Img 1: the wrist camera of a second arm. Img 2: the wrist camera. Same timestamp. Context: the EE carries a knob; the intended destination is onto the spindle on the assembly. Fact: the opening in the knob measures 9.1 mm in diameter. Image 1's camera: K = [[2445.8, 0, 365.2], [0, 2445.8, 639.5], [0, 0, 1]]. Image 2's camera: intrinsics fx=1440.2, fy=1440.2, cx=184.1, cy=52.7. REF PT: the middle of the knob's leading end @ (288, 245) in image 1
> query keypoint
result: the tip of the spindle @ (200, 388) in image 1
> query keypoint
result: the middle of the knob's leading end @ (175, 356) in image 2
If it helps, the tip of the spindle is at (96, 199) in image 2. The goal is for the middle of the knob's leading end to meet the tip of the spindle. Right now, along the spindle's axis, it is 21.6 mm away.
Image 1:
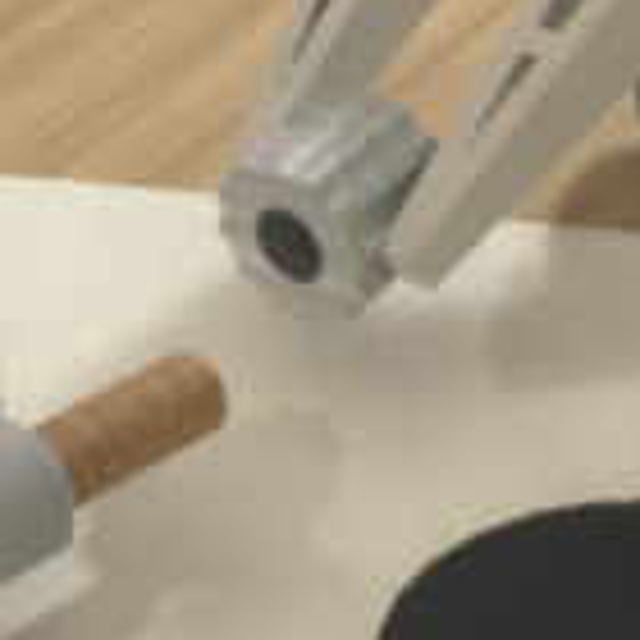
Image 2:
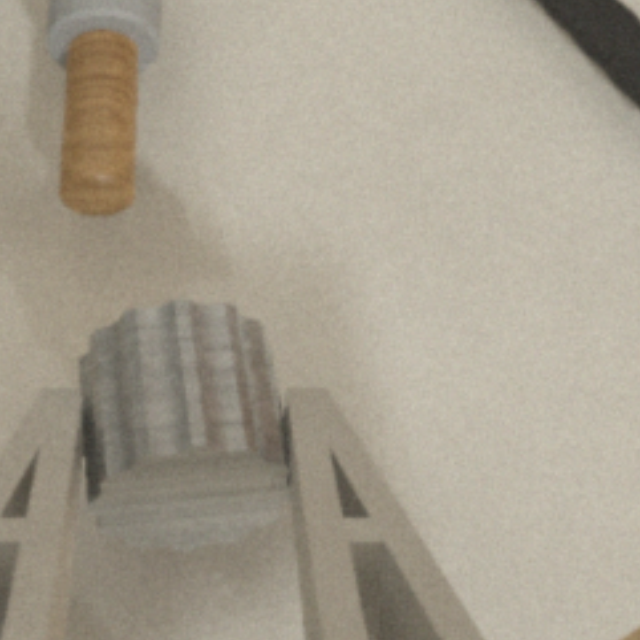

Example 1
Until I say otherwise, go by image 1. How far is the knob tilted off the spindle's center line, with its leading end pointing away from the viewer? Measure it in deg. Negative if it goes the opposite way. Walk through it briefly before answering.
Leading end at (288, 245)
10 mm back along its center line: (346, 197)
If it were straight, that would be at (355, 211)
The difference has a component of 0.5 px away from the viewer
At about 5.84 px/mm, that's 0.5 / 5.84 = 0.1 mm
Its tail end leans asin(0.1 / 10) = 1° that way, so its leading end points toward the viewer
Final answer: -1

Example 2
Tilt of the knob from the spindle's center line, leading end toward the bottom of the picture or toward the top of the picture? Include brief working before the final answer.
Leading end at (288, 245)
10 mm back along its center line: (346, 197)
If it were straight, that would be at (355, 211)
The difference has a component of 15.9 px toward the top of the picture
At about 9.47 px/mm, that's 15.9 / 9.47 = 1.7 mm
Its tail end leans asin(1.7 / 10) = 10° that way, so its leading end points toward the bottom of the picture
Final answer: Down

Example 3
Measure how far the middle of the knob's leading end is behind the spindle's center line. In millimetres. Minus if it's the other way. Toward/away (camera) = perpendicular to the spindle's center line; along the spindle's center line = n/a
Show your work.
Image 1: leading end at (288, 245), spindle at (200, 388)
Image 2: leading end at (175, 356), spindle at (96, 199)
Let g be the gap along the axis, d the offset away from image 1's camera, and s the offset downward in image 1
s ≈ -8.5 mm
In image 1 it looks 15.3 mm out along the axis: 0.83 g - 0.55 d - 0.01 s = 15.3
In image 2 it looks 8.8 mm across the axis (right is positive): 0.85 d - 0.53 s = 8.8
Solving: g = 21.7 mm, d = 5.1 mm
Final answer: 5.1

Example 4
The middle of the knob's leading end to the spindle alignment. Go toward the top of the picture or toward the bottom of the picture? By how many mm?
Down, 8.5 mm
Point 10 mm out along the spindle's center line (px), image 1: (273, 348)
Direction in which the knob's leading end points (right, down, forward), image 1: [-0.60, 0.60, -0.53]
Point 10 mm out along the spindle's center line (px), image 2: (93, 276)
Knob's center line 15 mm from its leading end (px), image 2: (191, 488)
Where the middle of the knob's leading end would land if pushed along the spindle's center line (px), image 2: (176, 180)
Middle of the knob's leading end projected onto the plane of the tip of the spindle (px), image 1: (134, 325)

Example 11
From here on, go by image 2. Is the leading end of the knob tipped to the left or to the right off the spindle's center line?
Left

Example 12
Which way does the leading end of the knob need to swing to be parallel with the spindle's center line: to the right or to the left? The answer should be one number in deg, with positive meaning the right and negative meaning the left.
6

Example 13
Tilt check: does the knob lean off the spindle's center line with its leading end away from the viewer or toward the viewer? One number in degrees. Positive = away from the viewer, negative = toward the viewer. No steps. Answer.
8
